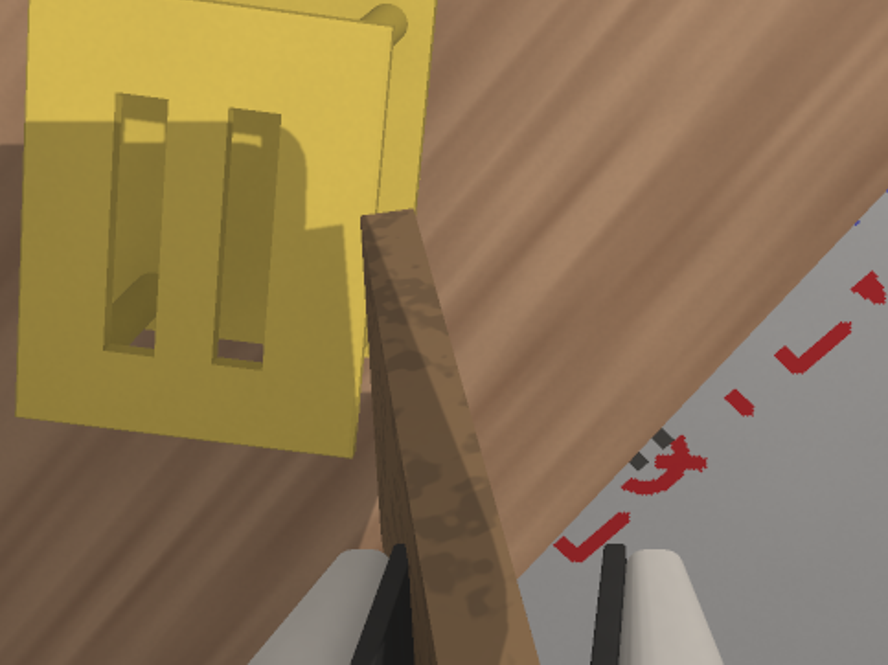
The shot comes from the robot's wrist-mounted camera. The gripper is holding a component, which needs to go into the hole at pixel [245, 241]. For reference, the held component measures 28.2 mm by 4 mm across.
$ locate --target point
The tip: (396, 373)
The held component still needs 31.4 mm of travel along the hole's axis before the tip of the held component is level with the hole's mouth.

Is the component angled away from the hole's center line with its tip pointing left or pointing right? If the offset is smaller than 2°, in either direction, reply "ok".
left

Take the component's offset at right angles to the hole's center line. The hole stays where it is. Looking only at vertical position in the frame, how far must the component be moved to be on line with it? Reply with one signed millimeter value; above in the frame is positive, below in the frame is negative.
-3.1 mm

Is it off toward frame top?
Yes

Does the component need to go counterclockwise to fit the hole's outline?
No

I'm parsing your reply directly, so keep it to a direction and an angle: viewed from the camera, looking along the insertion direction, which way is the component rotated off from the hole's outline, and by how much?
counterclockwise 8°

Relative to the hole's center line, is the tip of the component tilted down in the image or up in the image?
up

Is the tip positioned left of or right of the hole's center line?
right

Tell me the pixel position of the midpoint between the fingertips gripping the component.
(514, 642)

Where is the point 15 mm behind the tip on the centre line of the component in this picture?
(418, 494)

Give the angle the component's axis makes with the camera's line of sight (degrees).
33°

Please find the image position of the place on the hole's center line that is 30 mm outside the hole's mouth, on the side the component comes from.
(103, 399)

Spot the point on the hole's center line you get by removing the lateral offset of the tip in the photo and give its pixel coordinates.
(95, 409)

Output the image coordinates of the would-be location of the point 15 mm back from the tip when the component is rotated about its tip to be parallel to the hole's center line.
(338, 494)

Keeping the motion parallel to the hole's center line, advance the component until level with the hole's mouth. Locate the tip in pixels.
(471, 214)
